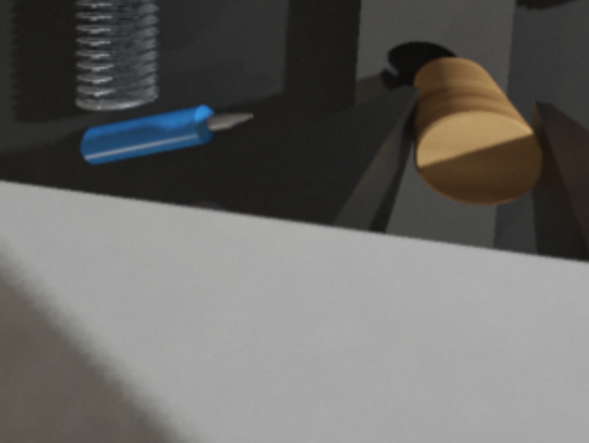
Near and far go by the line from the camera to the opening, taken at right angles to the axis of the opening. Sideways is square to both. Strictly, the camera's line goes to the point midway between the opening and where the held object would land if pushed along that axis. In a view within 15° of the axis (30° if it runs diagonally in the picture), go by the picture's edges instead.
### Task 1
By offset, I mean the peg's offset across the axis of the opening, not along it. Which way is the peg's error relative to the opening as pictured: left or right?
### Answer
Right

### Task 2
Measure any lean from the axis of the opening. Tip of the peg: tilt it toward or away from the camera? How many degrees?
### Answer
Toward, 8°

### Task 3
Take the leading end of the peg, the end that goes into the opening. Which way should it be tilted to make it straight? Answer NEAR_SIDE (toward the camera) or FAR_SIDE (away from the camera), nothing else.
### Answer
NEAR_SIDE

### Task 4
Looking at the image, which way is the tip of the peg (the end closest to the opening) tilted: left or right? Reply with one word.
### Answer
left

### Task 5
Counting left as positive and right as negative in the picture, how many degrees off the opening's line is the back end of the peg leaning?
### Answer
-5°
